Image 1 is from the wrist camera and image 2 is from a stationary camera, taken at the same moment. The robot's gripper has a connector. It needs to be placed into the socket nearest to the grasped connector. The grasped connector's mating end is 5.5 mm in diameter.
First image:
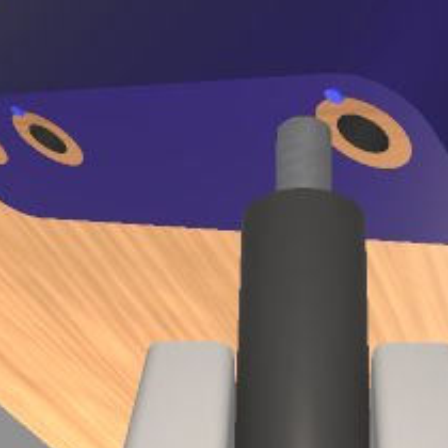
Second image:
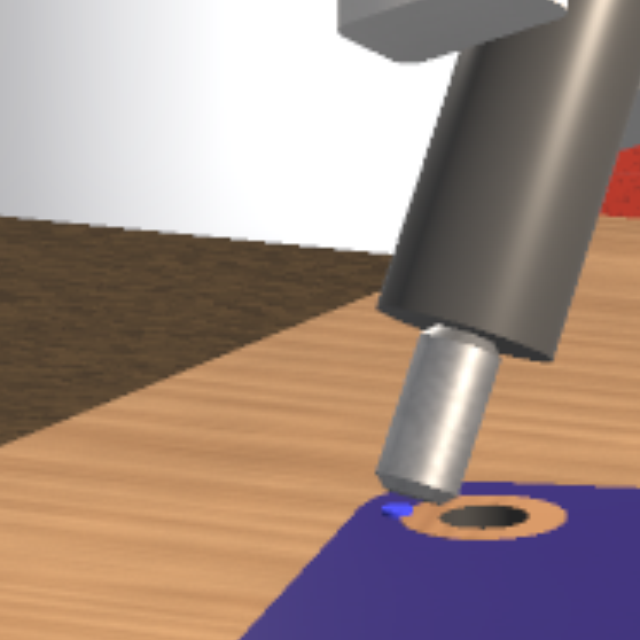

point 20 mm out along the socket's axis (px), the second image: [485, 219]
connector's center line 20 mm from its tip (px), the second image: [506, 204]

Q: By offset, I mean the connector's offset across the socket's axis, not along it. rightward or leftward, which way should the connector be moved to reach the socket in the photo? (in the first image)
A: rightward

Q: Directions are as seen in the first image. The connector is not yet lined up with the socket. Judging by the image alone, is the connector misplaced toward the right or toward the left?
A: Toward the left
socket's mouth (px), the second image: [484, 517]
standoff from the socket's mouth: 2 mm

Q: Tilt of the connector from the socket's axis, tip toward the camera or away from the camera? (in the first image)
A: away
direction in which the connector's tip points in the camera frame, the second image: [-0.27, 0.94, -0.20]
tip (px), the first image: [304, 126]
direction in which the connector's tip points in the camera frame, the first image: [0.00, -0.91, 0.42]

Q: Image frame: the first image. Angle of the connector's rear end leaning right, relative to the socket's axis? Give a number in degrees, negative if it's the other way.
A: 24

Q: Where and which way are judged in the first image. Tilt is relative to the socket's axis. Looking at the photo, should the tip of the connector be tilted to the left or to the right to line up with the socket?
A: To the right.
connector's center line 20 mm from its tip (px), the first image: [303, 305]
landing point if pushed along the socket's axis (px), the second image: [412, 531]
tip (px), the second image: [412, 496]
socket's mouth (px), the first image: [363, 133]
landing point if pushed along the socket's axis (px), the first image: [314, 108]
